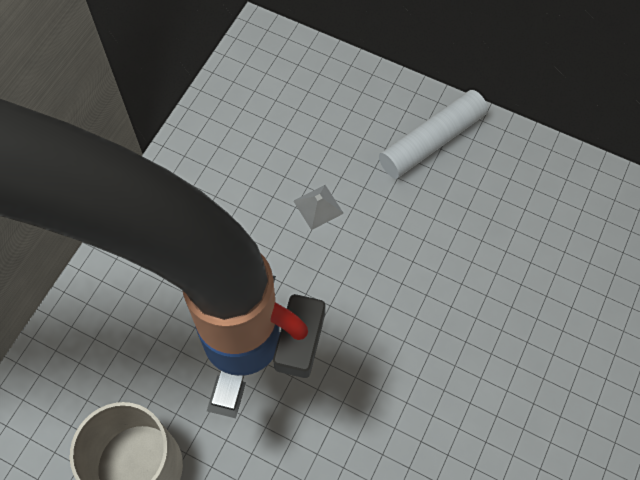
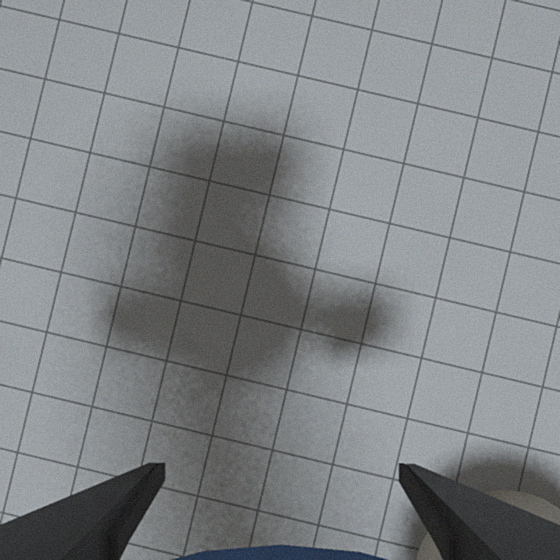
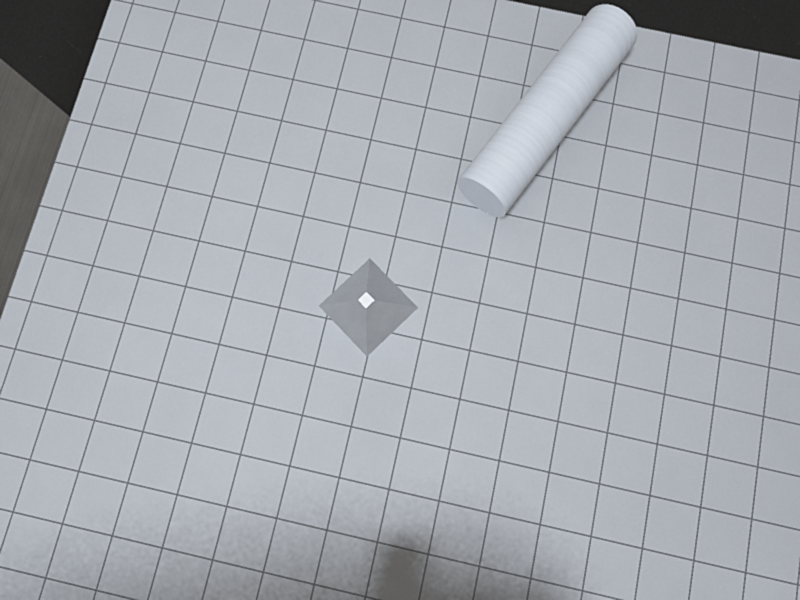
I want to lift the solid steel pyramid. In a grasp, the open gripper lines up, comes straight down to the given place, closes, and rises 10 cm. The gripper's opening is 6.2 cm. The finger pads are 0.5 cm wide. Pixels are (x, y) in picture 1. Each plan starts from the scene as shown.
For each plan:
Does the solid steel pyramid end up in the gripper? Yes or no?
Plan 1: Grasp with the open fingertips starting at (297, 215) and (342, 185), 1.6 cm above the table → No
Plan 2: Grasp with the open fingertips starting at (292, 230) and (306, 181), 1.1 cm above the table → No
